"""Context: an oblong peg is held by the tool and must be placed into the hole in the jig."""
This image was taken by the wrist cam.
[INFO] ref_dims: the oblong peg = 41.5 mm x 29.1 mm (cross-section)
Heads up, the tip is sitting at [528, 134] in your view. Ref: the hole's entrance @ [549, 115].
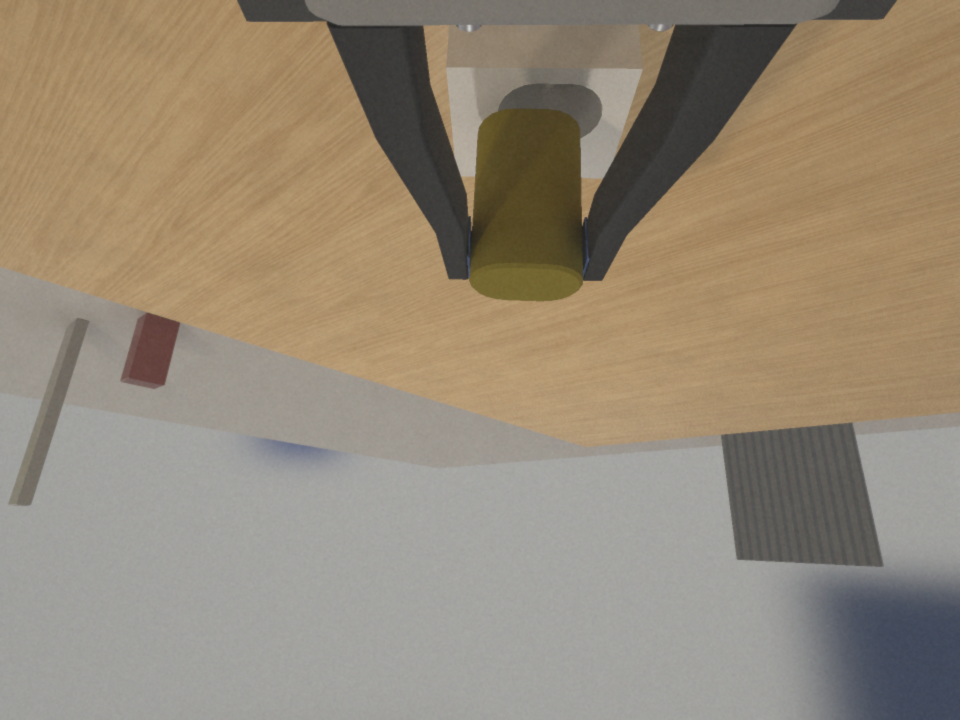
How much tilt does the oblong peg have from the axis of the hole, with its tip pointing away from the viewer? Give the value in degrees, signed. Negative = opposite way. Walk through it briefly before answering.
If it were straight, the oblong peg would be seen about 46° from end-on
It's seen about 48° from end-on
Its back end leans 48 - 46 = 2° away from the viewer, so its tip points toward the viewer
Answer: -2
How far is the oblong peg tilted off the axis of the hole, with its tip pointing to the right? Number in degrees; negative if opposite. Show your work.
Tip at [528, 134]
50 mm back along its center line: [526, 243]
If it were straight, that would be at [528, 240]
The difference has a component of 2.3 px to the left
At about 2.69 px/mm, that's 2.3 / 2.69 = 0.9 mm
Its back end leans asin(0.9 / 50) = 1° that way, so its tip points to the right
Answer: 1
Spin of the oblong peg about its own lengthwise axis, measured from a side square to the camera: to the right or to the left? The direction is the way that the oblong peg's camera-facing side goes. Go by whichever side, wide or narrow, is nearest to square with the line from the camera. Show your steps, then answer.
Across its tip, its midline runs from [481, 133] to [576, 135]
Square to the camera, that would run from [481, 135] to [576, 133]
So it's rolled about 3° to the right
Answer: right
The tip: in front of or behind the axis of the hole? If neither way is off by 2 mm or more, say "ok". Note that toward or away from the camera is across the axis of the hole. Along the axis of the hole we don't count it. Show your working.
Tip at [528, 134], hole at [549, 115]
Gap along the axis ≈ 7.8 mm
Pushed straight in, it lands at [528, 119]
Its miss has a component of 2.6 px away from the viewer
Scale that way ≈ 1.92 px/mm
Offset = 2.6 / 1.92 = 1.4 mm
Answer: ok
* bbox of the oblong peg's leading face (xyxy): [481, 108, 577, 156]
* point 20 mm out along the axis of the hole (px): [550, 154]
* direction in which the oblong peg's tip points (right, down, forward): [0.05, -0.95, 0.30]
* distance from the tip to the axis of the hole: 8.5 mm
